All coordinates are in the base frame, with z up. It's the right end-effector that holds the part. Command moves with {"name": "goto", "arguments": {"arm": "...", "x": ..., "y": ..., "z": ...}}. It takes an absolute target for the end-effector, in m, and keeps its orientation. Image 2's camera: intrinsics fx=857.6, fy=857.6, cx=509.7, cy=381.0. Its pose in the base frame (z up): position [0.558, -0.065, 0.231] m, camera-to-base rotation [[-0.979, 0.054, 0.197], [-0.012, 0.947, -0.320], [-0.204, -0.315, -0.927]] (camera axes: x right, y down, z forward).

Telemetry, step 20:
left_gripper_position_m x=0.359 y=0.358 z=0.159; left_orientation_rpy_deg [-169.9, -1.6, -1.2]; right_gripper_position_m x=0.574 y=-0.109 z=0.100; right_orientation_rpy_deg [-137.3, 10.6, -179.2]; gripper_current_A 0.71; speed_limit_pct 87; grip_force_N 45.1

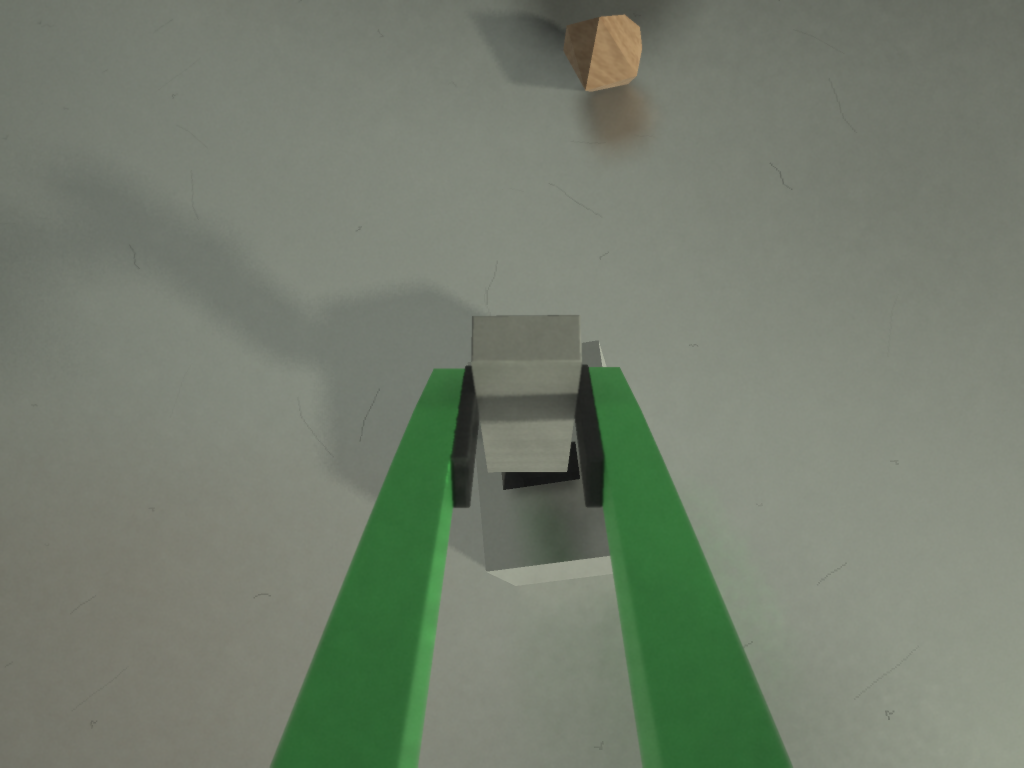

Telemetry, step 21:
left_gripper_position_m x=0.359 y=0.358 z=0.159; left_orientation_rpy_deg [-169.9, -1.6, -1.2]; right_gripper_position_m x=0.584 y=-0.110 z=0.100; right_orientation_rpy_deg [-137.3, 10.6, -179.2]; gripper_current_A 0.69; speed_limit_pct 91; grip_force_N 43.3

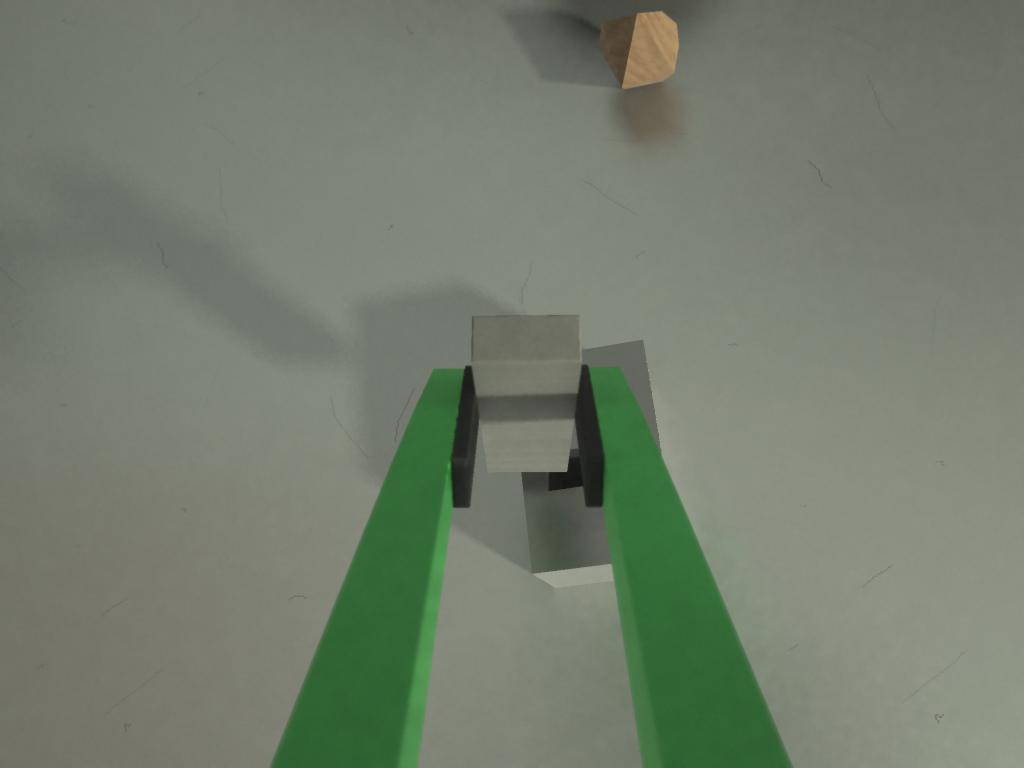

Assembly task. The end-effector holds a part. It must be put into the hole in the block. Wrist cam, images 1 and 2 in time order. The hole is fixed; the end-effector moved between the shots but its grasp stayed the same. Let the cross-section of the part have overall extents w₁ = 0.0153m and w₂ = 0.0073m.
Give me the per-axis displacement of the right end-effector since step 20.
x=0.010 y=-0.001 z=0.000
